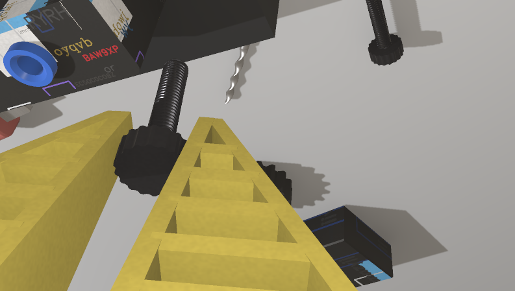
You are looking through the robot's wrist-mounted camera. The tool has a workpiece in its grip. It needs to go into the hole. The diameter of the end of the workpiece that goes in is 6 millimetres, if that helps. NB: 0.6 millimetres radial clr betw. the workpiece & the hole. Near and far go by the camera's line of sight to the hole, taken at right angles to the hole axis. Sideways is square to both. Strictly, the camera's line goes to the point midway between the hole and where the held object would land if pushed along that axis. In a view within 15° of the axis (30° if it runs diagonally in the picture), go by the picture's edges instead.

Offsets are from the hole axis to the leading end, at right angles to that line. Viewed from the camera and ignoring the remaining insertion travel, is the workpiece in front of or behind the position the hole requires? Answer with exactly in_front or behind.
in_front
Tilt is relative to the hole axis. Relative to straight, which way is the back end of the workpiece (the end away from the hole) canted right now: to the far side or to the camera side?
Camera side
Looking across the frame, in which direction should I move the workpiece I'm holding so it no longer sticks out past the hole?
To the left.
